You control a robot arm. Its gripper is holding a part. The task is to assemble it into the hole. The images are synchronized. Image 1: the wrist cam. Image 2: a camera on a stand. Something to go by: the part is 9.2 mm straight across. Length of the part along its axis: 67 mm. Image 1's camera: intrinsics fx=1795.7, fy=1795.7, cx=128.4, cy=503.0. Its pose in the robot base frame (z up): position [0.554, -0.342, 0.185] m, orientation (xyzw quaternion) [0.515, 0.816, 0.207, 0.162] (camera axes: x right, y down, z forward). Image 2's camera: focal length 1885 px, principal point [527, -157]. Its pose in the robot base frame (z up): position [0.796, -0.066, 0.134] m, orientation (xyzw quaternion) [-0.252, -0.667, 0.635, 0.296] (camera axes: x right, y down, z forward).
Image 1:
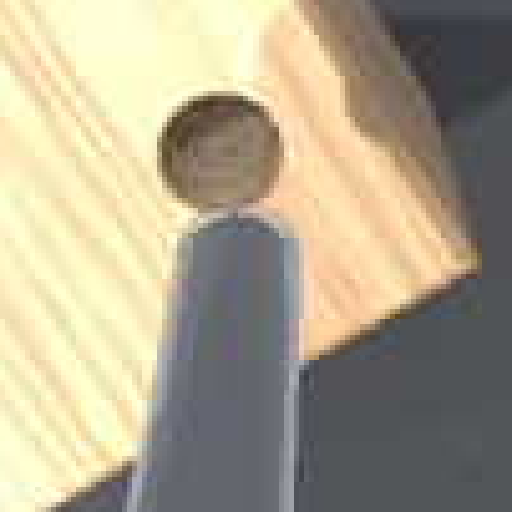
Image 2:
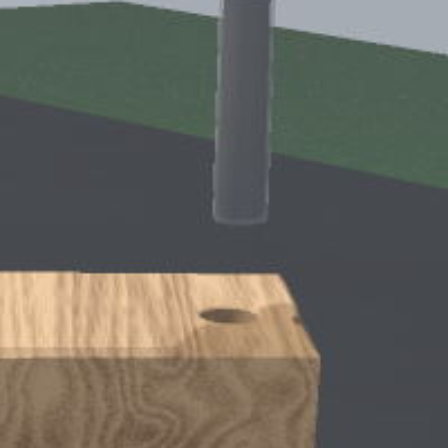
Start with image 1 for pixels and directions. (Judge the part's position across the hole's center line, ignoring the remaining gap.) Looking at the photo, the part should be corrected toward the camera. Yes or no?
Yes
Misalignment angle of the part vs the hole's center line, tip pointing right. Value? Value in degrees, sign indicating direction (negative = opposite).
3
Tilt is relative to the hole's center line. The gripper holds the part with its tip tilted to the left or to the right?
The tip is tilted to the right.
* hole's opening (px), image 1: [221, 156]
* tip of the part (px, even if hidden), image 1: [239, 255]
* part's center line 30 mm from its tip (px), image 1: [217, 449]
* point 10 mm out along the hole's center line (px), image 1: [220, 200]
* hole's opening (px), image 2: [230, 314]
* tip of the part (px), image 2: [240, 220]
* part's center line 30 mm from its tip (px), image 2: [245, 42]
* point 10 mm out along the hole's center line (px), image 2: [234, 256]
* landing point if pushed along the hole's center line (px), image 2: [233, 318]
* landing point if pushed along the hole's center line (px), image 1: [239, 176]
